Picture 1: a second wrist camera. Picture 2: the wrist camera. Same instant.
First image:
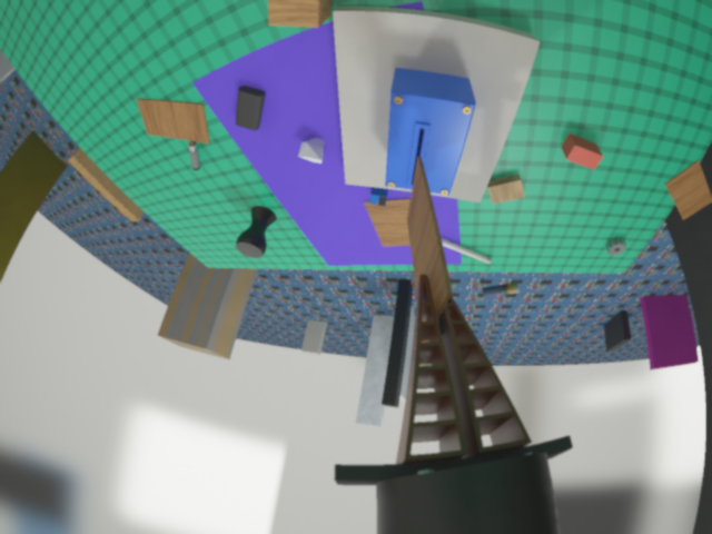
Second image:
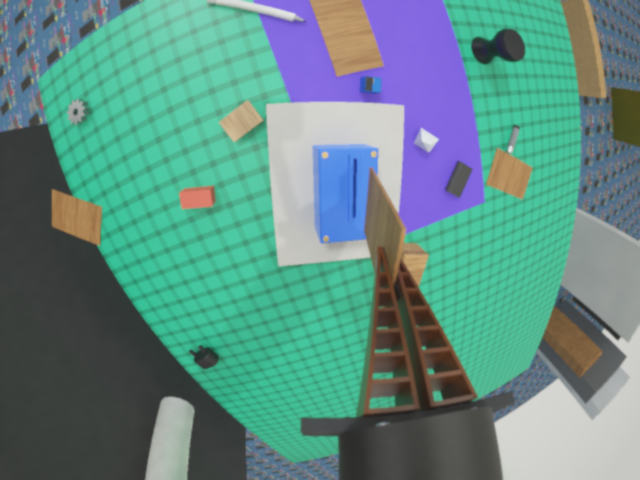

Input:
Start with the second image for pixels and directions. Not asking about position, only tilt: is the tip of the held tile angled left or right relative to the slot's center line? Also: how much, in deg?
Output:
Right, 9°
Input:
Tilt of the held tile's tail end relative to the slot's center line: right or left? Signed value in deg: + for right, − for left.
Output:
-9
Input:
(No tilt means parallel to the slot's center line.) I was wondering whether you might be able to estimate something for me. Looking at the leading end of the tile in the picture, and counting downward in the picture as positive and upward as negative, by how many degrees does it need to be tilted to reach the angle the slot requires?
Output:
+7°
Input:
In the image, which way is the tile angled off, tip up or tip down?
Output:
Tip up
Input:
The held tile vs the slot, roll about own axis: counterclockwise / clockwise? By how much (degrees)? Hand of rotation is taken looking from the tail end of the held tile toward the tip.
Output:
Clockwise, 1°
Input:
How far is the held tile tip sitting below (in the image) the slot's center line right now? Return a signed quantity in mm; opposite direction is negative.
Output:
0.4
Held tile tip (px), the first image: x=413, y=190
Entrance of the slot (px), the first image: x=417, y=159
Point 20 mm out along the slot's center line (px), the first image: x=416, y=177
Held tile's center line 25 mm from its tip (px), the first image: x=418, y=216
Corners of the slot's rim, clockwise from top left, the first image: x=420, y=128, x=424, y=128, x=415, y=185, x=411, y=185
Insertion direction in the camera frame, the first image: [0.17, -0.87, 0.47]
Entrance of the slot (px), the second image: x=354, y=189
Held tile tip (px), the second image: x=367, y=200
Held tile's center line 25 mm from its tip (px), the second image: x=372, y=213
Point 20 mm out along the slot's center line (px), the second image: x=361, y=194
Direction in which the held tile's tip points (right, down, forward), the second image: [0.01, -0.53, 0.85]
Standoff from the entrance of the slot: 34.2 mm
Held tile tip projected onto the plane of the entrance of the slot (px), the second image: x=356, y=189
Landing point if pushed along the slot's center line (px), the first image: x=415, y=158
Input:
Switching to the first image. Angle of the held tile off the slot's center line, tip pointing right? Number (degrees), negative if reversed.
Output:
-10
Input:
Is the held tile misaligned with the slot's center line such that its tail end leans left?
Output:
No
